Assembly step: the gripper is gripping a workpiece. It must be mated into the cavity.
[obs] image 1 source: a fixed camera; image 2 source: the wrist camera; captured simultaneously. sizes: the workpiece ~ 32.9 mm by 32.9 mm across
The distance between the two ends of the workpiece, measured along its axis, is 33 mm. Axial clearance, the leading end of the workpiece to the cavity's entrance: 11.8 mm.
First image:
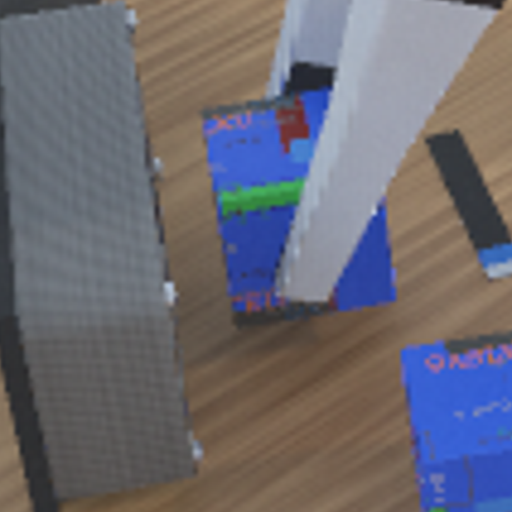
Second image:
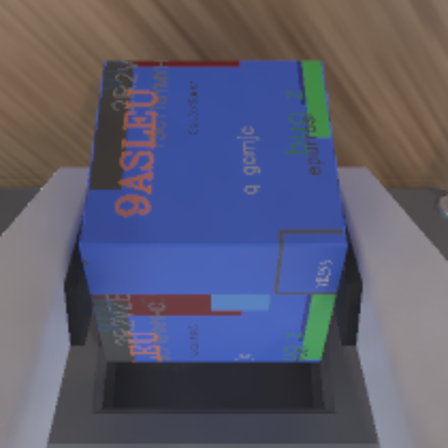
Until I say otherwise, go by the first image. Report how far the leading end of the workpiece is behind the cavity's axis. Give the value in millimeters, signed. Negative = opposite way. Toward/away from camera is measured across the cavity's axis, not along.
0

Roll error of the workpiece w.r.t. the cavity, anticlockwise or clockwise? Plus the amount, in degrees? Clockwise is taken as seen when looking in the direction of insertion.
0 degrees

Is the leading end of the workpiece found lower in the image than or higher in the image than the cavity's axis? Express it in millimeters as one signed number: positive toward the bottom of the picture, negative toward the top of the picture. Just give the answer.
0
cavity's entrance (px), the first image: (160, 228)
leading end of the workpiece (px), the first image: (218, 218)
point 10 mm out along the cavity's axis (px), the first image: (209, 220)
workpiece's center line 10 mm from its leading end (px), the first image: (267, 210)
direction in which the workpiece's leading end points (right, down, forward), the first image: [-0.97, 0.16, -0.20]
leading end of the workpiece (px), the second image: (213, 269)
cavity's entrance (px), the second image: (213, 303)
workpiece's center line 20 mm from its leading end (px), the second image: (213, 198)
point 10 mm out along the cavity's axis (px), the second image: (213, 274)
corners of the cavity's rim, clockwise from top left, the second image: (119, 219), (307, 219), (325, 404), (101, 404)
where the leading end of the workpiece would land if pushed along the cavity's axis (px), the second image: (213, 303)
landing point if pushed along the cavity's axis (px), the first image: (160, 228)
